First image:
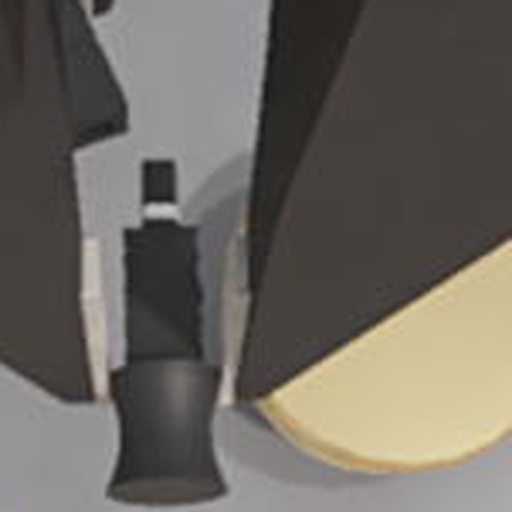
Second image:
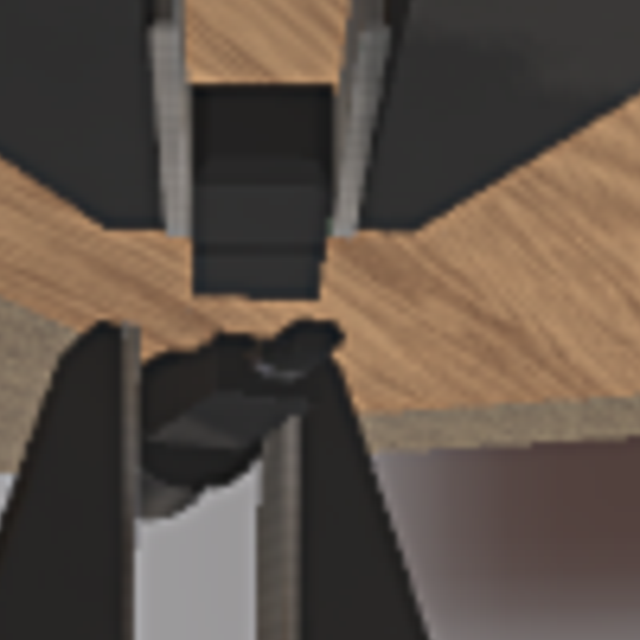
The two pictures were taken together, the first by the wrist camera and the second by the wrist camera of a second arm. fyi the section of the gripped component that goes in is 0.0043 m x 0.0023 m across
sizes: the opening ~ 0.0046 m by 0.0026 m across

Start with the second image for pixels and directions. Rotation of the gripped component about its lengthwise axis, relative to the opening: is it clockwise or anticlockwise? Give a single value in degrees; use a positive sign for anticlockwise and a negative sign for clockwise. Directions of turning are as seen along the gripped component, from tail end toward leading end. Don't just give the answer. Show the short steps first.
Across its leading end, its midline runs from [318, 318] to [318, 348]
Matched to the opening, that would run from [318, 318] to [318, 348]
So it's rolled about 0°
Answer: 0
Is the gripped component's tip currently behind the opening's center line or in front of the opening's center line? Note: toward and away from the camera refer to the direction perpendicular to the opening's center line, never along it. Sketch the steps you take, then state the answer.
The second image: leading end at [318, 333], opening at [256, 255]
The first image: leading end at [158, 163], opening at [97, 131]
Let g be the gap along the axis, d the offset away from the second image's camera, and s the offset to the right in the second image
s ≈ 4.8 mm
In the second image it looks 5.3 mm out along the axis: 0.31 g - 0.95 d + 0.05 s = 5.3
In the first image it looks 6.2 mm out along the axis: 0.87 g + 0.49 d + 0.04 s = 6.2
Solving: g = 8.4 mm, d = -2.6 mm
Answer: In front
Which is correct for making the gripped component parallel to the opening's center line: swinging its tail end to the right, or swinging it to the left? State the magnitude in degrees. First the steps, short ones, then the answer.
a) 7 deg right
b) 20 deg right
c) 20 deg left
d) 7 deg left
Leading end at [318, 333]
30 mm back along its center line: [177, 429]
If it were straight, that would be at [303, 431]
The difference has a component of 124.8 px to the left
At about 12.07 px/mm, that's 124.8 / 12.07 = 10.3 mm
Its tail end leans asin(10.3 / 30) = 20° that way, so its leading end points to the right
Answer: b
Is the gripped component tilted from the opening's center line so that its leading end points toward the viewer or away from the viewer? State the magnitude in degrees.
3 deg away
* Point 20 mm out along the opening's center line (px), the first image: [159, 271]
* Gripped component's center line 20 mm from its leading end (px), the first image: [162, 322]
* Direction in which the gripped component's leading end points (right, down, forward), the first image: [-0.02, -0.95, 0.31]
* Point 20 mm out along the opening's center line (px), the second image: [252, 336]
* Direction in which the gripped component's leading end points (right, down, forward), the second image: [0.34, -0.29, -0.90]
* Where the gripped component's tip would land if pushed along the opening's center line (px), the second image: [323, 299]
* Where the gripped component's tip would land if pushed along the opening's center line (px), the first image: [132, 106]
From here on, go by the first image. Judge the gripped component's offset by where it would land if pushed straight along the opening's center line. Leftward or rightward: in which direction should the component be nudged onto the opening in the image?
Leftward
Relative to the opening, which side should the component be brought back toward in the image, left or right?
Left
